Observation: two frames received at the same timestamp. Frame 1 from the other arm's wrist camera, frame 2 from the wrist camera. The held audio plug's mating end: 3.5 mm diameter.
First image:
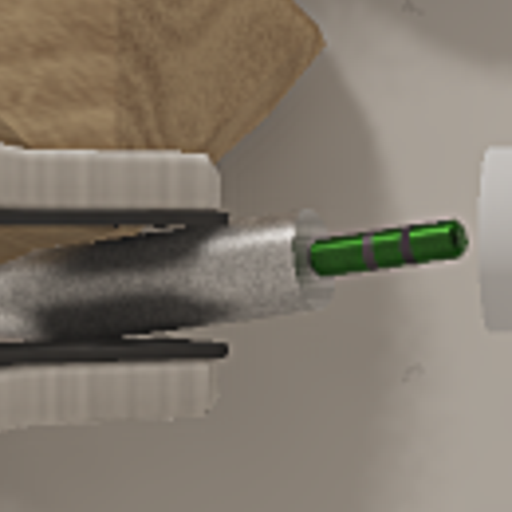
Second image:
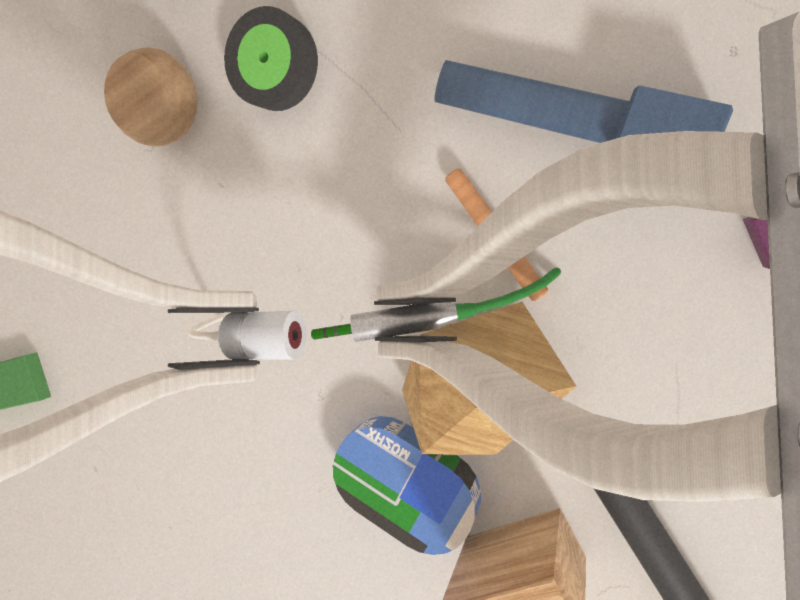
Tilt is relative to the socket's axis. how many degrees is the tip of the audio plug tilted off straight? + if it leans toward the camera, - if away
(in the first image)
+12°
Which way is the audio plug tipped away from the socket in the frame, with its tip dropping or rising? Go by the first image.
rising
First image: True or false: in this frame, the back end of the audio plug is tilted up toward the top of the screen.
False
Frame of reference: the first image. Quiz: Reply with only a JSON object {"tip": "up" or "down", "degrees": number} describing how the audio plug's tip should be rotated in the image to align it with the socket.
{"tip": "down", "degrees": 8}
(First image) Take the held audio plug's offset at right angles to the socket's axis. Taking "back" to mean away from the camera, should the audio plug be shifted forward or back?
forward
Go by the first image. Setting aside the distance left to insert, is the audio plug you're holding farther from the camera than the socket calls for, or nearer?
Farther
